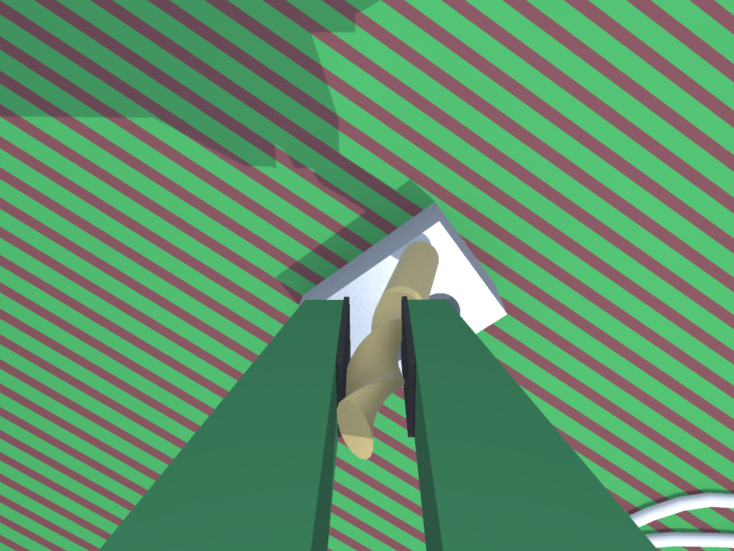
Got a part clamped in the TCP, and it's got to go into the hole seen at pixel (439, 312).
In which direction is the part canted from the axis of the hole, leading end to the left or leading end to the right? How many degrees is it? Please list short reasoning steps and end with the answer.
Leading end at (420, 258)
50 mm back along its center line: (387, 344)
If it were straight, that would be at (427, 349)
The difference has a component of 39.1 px to the left
At about 6.07 px/mm, that's 39.1 / 6.07 = 6.4 mm
Its back end leans asin(6.4 / 50) = 7° that way, so its leading end points to the right
Final answer: 7 deg right
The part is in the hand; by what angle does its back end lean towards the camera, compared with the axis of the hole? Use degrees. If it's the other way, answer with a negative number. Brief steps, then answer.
Leading end at (420, 258)
50 mm back along its center line: (387, 344)
If it were straight, that would be at (427, 349)
The difference has a component of 7.4 px nearer to the camera
At about 5.52 px/mm, that's 7.4 / 5.52 = 1.3 mm
Its back end leans asin(1.3 / 50) = 1° that way, so its leading end points further from the camera
Final answer: +1
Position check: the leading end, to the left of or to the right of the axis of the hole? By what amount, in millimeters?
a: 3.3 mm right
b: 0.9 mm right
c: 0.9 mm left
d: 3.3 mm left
d
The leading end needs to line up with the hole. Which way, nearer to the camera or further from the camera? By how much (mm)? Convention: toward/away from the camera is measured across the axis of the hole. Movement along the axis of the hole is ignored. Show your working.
Leading end at (420, 258), hole at (439, 312)
Gap along the axis ≈ 3.6 mm
Pushed straight in, it lands at (420, 253)
Its miss has a component of 60.0 px nearer to the camera
Scale that way ≈ 3.77 px/mm
Offset = 60.0 / 3.77 = 15.9 mm
Final answer: 15.9 mm further
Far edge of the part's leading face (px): (422, 272)
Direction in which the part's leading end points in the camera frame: [0.20, -0.31, 0.93]
